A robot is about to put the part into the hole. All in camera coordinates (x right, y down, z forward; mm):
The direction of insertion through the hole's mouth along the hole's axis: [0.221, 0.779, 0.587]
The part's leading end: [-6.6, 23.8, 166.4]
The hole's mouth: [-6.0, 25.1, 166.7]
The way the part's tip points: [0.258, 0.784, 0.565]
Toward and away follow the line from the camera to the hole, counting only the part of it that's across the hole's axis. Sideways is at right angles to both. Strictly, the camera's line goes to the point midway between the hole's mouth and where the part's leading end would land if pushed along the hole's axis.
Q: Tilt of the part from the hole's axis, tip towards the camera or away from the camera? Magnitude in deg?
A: 1.7° towards
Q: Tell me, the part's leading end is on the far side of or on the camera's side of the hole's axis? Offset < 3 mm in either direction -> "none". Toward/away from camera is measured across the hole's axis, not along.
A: none
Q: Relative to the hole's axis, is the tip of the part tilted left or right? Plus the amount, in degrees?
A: 1.8° right
